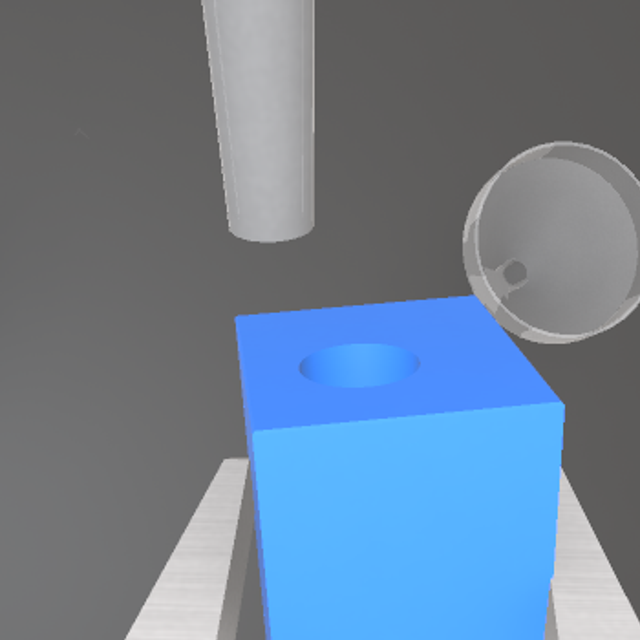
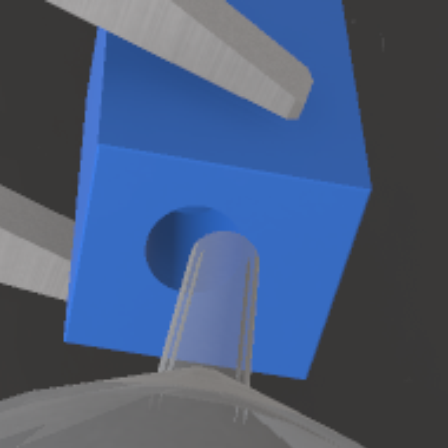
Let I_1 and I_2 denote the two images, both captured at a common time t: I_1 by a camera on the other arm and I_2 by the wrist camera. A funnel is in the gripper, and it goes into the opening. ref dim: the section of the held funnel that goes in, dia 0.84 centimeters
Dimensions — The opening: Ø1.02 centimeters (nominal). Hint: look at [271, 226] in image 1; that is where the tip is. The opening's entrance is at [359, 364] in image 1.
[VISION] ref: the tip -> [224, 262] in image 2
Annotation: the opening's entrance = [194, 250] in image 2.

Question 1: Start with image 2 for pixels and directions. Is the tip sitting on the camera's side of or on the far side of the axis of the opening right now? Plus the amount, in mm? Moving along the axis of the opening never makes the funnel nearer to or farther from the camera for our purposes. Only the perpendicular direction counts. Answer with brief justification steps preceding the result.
Image 2: tip at [224, 262], opening at [194, 250]
Image 1: tip at [271, 226], opening at [359, 364]
Let g be the gap along the axis, d the offset away from image 2's camera, and s the offset to the right in image 2
s ≈ 3.0 mm
In image 2 it looks 1.2 mm out along the axis: 0.53 g + 0.85 d - 0.02 s = 1.2
In image 1 it looks 11.1 mm out along the axis: 0.94 g + 0.13 d + 0.33 s = 11.1
Solving: g = 11.5 mm, d = -5.7 mm
Answer: 5.7 mm to the camera's side
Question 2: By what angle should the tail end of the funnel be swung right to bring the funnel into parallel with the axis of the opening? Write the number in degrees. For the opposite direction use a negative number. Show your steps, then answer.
Tip at [224, 262]
20 mm back along its center line: [201, 390]
If it were straight, that would be at [228, 393]
The difference has a component of 26.7 px left
At about 11.64 px/mm, that's 26.7 / 11.64 = 2.3 mm
Its tail end leans asin(2.3 / 20) = 7° that way, so its tip points right
Answer: 7
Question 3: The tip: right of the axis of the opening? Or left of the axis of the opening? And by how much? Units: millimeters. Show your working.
Tip at [224, 262], opening at [194, 250]
Gap along the axis ≈ 11.6 mm
Pushed straight in, it lands at [222, 197]
Its miss has a component of 29.2 px right
Scale that way ≈ 9.79 px/mm
Offset = 29.2 / 9.79 = 3.0 mm
Answer: 3.0 mm right
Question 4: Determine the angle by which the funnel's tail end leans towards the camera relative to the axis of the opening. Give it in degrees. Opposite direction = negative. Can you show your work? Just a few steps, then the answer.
If it were straight, the funnel would be seen about 33° from end-on
It's seen about 32° from end-on
Its tail end leans 33 - 32 = 1° towards the camera, so its tip points away from the camera
Answer: 1
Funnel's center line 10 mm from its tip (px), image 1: [263, 93]
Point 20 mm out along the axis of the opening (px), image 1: [349, 110]
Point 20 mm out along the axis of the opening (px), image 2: [194, 368]
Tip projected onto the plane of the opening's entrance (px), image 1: [281, 365]
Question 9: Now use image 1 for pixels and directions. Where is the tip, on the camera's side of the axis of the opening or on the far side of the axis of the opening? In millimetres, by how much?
0.9 mm to the far side
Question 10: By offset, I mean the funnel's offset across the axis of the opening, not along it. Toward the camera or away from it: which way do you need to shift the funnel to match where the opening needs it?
Toward
